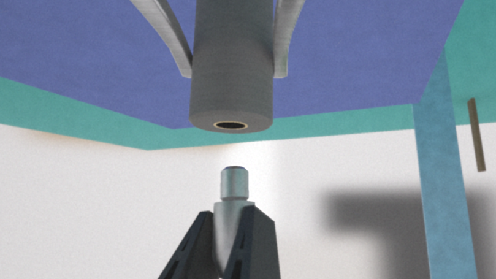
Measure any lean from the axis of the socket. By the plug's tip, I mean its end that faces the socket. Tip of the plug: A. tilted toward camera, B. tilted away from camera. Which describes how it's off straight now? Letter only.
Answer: B
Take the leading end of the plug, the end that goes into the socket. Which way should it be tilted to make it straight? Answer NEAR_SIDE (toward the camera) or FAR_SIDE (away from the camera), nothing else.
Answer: NEAR_SIDE
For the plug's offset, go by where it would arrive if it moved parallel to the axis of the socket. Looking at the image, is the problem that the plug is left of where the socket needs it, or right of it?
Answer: It's right of it.
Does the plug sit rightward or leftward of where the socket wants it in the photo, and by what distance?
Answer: Rightward, 2 mm
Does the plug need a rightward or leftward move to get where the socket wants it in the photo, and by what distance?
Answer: Leftward, 2 mm
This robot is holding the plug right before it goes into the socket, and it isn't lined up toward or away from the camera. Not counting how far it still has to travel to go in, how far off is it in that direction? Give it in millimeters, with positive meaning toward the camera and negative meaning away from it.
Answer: -3 mm
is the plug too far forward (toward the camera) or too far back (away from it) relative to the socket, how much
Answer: too far back, 3 mm
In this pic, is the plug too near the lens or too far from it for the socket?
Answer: Too far
